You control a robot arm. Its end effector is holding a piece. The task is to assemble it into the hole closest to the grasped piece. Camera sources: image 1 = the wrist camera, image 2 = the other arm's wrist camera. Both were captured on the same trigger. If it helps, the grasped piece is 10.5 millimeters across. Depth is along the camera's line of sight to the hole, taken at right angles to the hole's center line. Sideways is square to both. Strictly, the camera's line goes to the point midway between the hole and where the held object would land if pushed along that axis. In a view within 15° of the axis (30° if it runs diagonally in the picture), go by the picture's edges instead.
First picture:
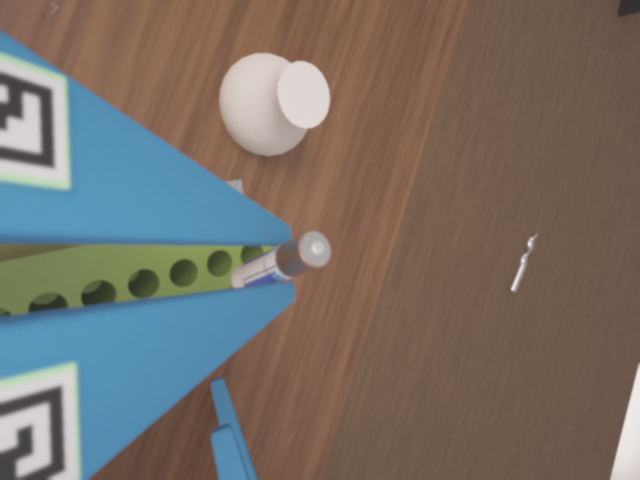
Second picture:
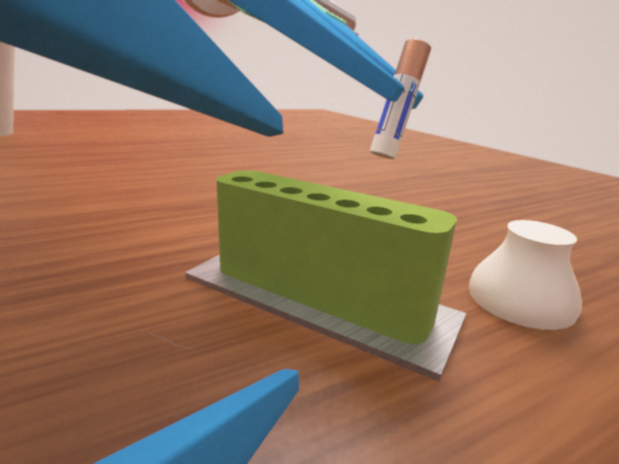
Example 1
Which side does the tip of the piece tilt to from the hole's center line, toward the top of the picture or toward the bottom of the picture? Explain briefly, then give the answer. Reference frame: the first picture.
Tip at x=244, y=279
30 mm back along its center line: x=289, y=260
If it were straight, that would be at x=291, y=299
The difference has a component of 34.9 px toward the top of the picture
At about 3.41 px/mm, that's 34.9 / 3.41 = 10.2 mm
Its tail end leans asin(10.2 / 30) = 20° that way, so its tip points toward the bottom of the picture
Answer: down
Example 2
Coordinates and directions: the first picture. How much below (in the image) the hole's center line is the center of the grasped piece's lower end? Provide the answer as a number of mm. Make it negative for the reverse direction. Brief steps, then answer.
Tip at x=244, y=279, hole at x=219, y=263
Gap along the axis ≈ 23.3 mm
Pushed straight in, it lands at x=217, y=268
Its miss has a component of 5.0 px toward the bottom of the picture
Scale that way ≈ 2.53 px/mm
Offset = 5.0 / 2.53 = 2.0 mm
Answer: 2.0
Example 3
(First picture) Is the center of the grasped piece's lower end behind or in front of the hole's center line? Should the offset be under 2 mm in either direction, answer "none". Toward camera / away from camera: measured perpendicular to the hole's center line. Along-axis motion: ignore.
none
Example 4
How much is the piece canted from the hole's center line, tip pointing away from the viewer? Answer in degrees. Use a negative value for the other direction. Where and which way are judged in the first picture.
9
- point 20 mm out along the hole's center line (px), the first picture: x=242, y=272
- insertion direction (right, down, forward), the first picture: [-0.59, -0.13, 0.80]
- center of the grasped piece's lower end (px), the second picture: x=382, y=155
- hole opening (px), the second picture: x=379, y=210
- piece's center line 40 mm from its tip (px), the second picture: x=414, y=55
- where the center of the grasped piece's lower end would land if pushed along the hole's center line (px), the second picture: x=375, y=211
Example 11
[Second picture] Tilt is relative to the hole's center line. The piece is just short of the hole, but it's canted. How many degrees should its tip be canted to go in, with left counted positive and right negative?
-11°
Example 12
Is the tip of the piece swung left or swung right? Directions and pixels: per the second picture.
It's swung left.
